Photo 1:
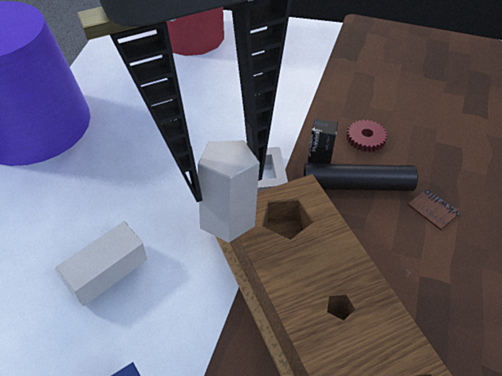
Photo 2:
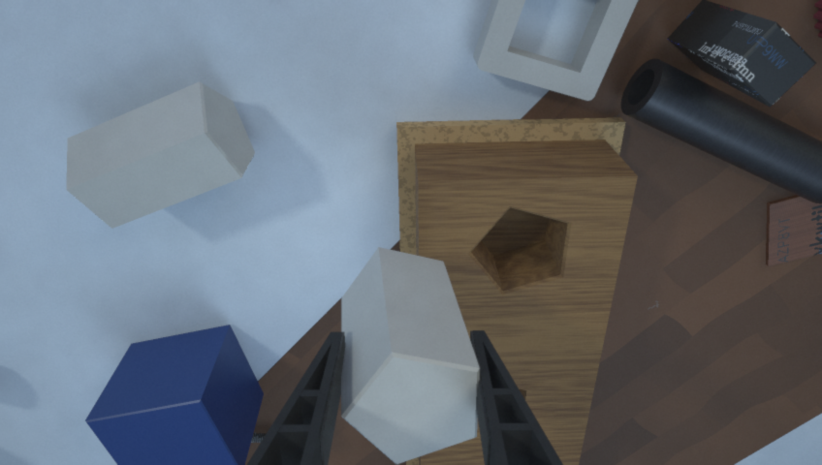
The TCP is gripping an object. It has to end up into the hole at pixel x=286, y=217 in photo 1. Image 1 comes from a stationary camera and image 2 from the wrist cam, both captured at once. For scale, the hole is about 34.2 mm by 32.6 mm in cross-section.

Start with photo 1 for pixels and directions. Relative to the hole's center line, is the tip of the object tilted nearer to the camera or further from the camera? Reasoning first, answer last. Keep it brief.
Tip at (226, 221)
50 mm back along its center line: (227, 160)
If it were straight, that would be at (223, 167)
The difference has a component of 7.6 px further from the camera
At about 1.34 px/mm, that's 7.6 / 1.34 = 5.7 mm
Its rear end leans asin(5.7 / 50) = 7° that way, so its tip points nearer to the camera
Answer: nearer

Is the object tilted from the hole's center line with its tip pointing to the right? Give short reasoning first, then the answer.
Tip at (226, 221)
50 mm back along its center line: (227, 160)
If it were straight, that would be at (223, 167)
The difference has a component of 3.5 px to the right
At about 1.82 px/mm, that's 3.5 / 1.82 = 1.9 mm
Its rear end leans asin(1.9 / 50) = 2° that way, so its tip points to the left
Answer: no

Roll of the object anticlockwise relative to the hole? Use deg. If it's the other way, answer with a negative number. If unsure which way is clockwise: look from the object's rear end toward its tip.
0

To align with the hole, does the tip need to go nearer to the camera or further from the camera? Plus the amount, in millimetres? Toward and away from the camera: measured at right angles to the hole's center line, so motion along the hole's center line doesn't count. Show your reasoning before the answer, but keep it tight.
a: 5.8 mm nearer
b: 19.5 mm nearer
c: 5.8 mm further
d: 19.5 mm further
Photo 1: tip at (226, 221), hole at (286, 217)
Photo 2: tip at (398, 292), hole at (522, 252)
Let g be the gap along the axis, d the offset away from photo 1's camera, and s the offset to the right in photo 1
s ≈ -38.8 mm
In photo 1 it looks -6.6 mm out along the axis: 0.6 g + 0.8 d + 0.08 s = -6.6
In photo 2 it looks -1.0 mm out along the axis: 0.56 g - 0.56 d + 0.6 s = -1.0
Solving: g = 20.2 mm, d = -19.5 mm
Answer: d

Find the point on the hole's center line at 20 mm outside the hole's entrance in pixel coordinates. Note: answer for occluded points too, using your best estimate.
(288, 198)

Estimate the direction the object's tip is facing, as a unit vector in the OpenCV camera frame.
[-0.05, 0.72, 0.69]

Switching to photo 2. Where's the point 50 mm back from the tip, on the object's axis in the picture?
(416, 401)

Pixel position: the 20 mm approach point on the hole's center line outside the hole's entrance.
(535, 285)

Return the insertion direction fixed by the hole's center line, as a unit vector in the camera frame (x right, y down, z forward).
[-0.03, -0.50, 0.86]

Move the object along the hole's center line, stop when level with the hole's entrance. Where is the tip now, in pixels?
(397, 258)

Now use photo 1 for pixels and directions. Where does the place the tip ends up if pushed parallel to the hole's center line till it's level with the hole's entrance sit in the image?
(227, 239)
